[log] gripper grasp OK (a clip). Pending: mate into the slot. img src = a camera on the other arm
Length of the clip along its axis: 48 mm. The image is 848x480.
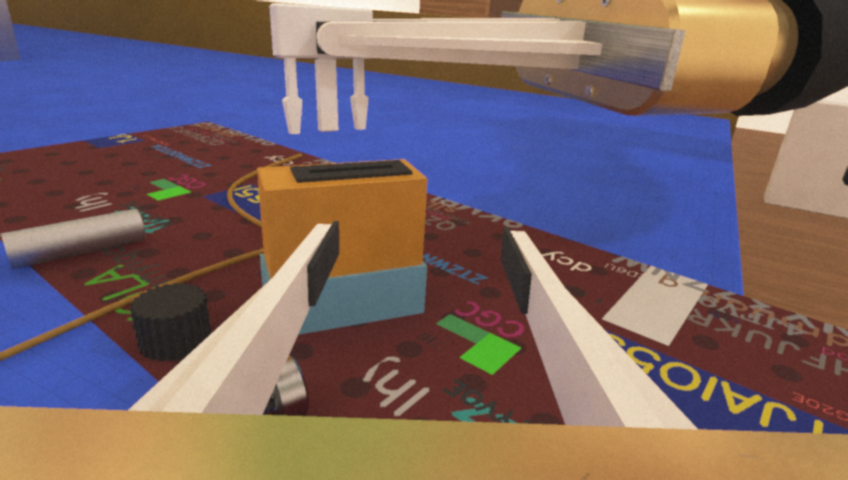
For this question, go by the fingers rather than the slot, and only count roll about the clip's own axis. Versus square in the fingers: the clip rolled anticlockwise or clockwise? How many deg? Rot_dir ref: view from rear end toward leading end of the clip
Anticlockwise, 10.3°
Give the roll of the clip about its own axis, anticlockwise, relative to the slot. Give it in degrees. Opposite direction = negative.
+10.3
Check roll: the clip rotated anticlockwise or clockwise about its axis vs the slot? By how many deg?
Anticlockwise, 10.3°
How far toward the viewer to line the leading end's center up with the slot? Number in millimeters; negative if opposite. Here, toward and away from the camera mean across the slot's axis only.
0
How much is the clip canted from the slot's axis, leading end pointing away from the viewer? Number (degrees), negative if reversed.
-5.2
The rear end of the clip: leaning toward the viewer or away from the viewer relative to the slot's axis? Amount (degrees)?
Away, 5.2°
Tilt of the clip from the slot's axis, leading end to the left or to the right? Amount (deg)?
Right, 1.3°
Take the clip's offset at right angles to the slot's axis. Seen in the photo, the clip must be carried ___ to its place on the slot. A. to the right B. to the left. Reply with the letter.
A
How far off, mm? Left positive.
10 mm
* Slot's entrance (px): (351, 168)
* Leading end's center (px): (328, 130)
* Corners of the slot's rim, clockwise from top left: (307, 170), (390, 164), (393, 167), (309, 173)
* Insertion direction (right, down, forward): [-0.06, 0.91, 0.42]
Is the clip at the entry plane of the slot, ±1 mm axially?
No
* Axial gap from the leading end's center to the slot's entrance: 16 mm
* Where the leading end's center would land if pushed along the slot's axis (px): (329, 168)
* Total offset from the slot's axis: 10 mm
